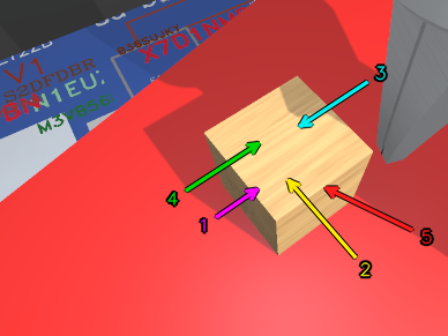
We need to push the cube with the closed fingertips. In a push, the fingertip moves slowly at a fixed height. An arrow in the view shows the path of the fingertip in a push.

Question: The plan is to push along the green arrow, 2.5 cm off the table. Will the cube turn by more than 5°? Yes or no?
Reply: Yes
